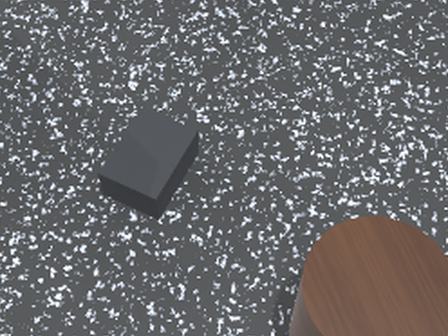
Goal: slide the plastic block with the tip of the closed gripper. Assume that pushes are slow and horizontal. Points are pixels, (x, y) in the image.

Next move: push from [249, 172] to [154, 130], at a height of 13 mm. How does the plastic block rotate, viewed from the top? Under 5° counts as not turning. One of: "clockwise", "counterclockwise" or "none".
counterclockwise

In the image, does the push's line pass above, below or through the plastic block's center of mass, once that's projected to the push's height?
Above it

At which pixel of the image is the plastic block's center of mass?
[150, 162]

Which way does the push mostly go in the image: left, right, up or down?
left
